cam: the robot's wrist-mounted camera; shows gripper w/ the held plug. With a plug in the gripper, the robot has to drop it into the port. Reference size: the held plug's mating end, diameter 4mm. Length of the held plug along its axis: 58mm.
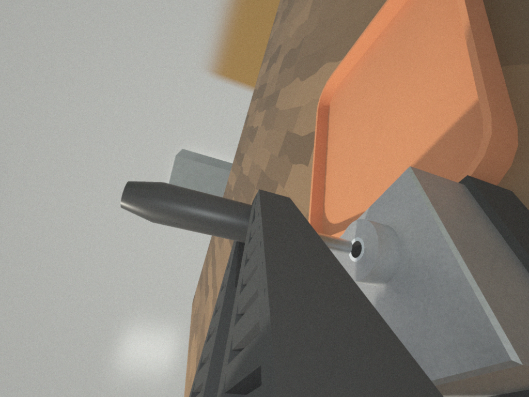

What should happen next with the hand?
It's lined up and straight, so push it straight in.
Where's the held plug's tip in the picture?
(349, 247)
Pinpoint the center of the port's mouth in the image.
(356, 249)
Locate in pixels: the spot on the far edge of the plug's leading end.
(346, 247)
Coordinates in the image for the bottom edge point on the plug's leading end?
(348, 252)
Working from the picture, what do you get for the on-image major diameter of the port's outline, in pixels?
17
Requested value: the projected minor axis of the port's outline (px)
11
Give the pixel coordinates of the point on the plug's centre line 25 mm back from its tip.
(264, 227)
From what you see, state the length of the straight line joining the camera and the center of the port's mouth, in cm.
8.2 cm
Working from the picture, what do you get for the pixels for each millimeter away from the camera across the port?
2.2
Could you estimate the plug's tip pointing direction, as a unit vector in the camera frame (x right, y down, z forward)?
[0.94, 0.24, 0.25]
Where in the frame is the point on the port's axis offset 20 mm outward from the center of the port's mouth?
(290, 233)
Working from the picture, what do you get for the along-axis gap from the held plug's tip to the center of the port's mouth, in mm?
2
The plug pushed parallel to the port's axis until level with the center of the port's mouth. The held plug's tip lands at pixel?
(356, 249)
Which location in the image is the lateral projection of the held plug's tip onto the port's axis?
(349, 247)
